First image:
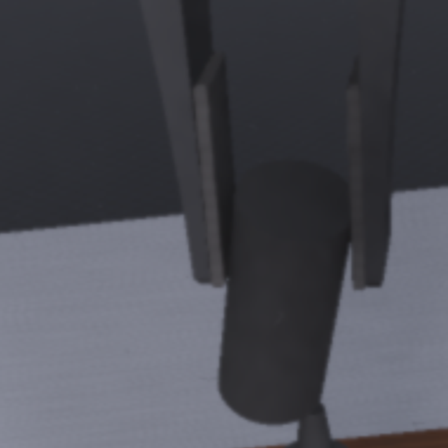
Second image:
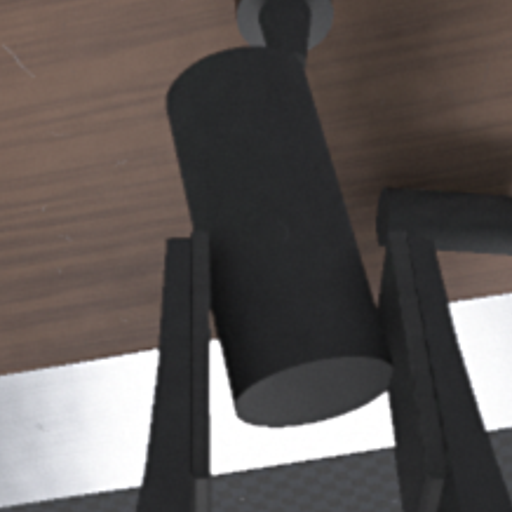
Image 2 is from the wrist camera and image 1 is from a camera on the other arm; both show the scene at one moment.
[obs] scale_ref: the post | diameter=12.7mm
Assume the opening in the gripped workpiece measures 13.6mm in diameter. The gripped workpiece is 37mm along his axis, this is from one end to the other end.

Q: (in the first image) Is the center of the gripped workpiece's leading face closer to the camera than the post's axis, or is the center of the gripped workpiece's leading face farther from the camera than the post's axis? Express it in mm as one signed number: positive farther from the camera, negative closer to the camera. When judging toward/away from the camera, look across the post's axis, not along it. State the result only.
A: 0.6
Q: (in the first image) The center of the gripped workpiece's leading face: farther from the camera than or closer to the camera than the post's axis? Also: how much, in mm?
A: Farther, 0.6 mm
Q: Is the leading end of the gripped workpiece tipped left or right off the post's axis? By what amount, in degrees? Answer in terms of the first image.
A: Left, 8 deg
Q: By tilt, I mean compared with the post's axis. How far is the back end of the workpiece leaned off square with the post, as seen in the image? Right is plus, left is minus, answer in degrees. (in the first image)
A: 8°
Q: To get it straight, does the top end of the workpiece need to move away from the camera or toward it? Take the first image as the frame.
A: Away
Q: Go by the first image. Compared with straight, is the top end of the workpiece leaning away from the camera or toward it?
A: Toward
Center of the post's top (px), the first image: (312,408)
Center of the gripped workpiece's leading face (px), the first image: (270,385)
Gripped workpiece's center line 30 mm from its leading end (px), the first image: (291,237)
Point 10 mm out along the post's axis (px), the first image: (309,351)
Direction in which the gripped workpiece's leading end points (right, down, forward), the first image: [-0.10, 0.64, 0.76]
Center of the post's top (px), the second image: (289,64)
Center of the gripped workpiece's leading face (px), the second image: (235,90)
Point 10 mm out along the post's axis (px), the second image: (294,121)
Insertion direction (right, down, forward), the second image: [0.00, -0.68, 0.73]
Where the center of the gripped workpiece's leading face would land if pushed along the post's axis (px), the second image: (234,68)
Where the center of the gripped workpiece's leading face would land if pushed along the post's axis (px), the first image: (271,408)
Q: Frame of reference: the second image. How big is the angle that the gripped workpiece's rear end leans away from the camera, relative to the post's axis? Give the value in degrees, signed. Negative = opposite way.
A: 16
